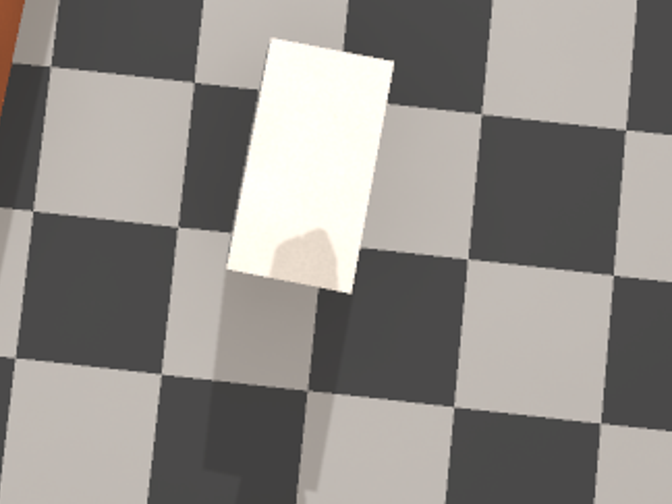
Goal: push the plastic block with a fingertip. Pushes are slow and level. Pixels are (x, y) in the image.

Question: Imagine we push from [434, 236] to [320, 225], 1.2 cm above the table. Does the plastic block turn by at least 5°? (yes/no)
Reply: yes

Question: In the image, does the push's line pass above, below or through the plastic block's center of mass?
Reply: Below it

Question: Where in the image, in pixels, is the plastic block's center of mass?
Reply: [305, 163]
